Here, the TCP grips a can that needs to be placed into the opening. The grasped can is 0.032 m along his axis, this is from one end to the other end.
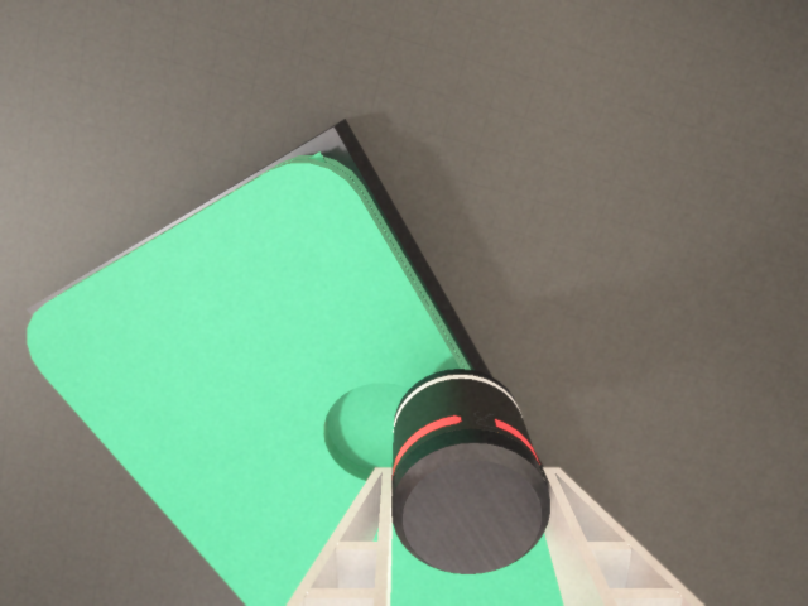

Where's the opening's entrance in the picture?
[383, 435]
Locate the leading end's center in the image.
[456, 421]
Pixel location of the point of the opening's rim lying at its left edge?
[323, 433]
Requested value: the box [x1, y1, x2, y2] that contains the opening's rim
[323, 383, 443, 483]
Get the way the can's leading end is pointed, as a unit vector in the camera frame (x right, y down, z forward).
[0.00, -0.34, 0.94]
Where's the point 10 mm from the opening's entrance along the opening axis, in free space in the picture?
[380, 461]
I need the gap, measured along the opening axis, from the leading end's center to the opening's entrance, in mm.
8.1 mm
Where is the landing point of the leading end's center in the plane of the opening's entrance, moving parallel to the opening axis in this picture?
[454, 401]
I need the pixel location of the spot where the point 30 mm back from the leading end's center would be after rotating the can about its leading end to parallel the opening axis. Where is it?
[464, 517]
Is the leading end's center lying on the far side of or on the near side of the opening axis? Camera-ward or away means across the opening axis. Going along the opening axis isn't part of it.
Near side
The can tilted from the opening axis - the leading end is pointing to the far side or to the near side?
Far side
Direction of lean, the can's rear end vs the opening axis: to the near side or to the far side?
Near side
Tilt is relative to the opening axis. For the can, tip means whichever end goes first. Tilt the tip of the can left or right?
Right
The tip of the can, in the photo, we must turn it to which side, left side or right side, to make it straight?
right
